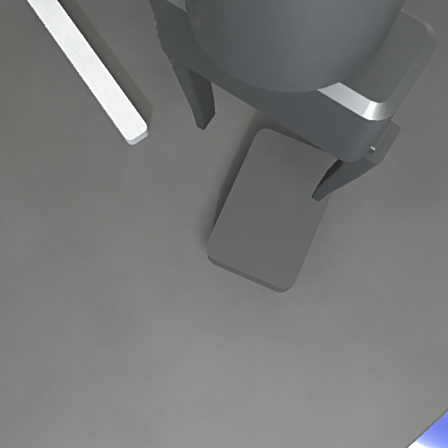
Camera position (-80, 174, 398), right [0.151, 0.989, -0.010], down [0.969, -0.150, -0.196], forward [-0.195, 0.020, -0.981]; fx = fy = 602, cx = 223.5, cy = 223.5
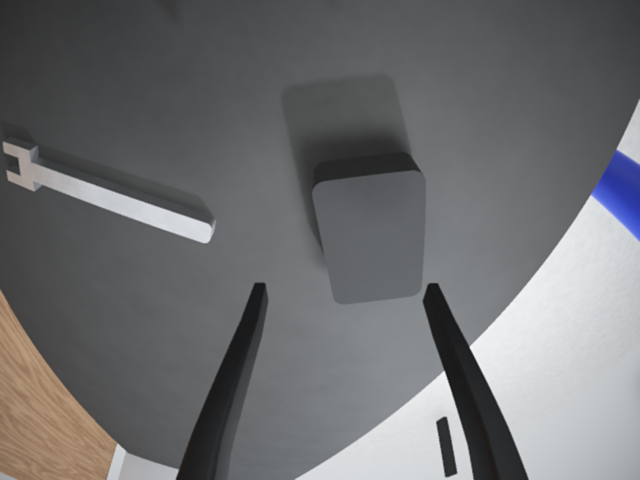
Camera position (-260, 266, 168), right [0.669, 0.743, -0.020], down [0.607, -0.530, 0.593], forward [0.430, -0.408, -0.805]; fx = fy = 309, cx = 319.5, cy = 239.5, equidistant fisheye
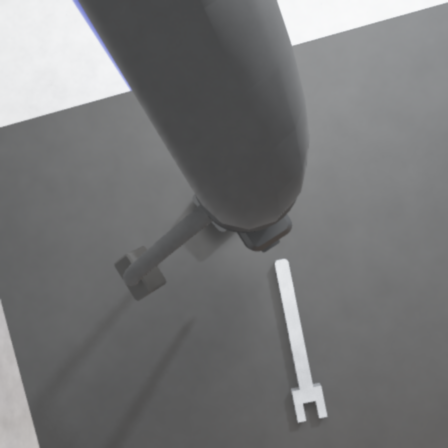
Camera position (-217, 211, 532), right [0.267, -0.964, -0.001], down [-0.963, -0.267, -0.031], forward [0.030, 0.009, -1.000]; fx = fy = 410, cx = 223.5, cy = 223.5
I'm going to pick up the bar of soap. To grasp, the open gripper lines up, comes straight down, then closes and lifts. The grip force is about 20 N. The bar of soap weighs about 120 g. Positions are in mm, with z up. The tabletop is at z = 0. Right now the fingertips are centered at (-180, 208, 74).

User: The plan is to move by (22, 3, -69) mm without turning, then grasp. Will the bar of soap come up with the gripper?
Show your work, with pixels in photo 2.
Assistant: Open fingertips: (312, 231) and (419, 232)
Their height above the table: 5 mm
Way in: clear.
The fingers overlap it by 22 mm from their tips.
Width at the pads: 61 mm
Once gripped, the pads press on it about 10° from head-on.
Weight: about 120 g
Center of mass: (372, 234), 4 mm horizontally from the middle of where it's gripped
The pads can hold that.
Answer: Yes
